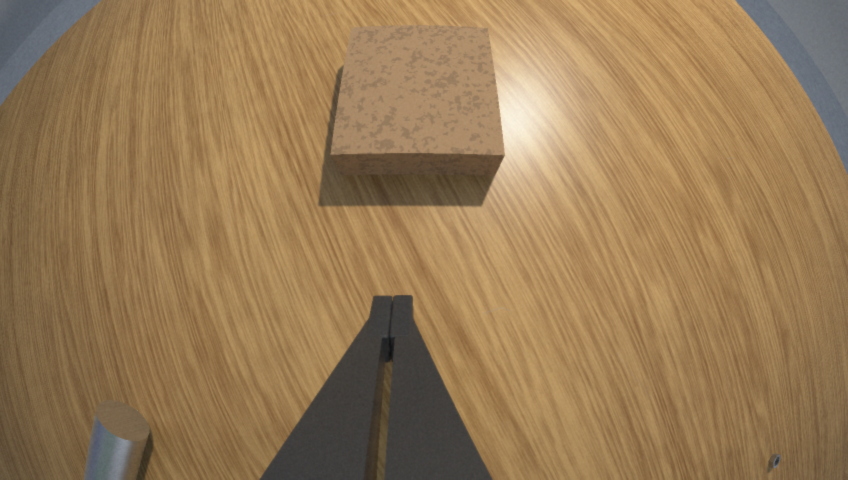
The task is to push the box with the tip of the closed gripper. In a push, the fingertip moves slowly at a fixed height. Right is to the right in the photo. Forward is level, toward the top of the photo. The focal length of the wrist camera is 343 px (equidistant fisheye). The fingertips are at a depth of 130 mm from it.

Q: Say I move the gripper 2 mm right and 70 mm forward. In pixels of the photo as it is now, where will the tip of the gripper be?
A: (402, 145)

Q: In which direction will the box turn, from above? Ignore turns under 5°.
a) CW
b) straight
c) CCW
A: b
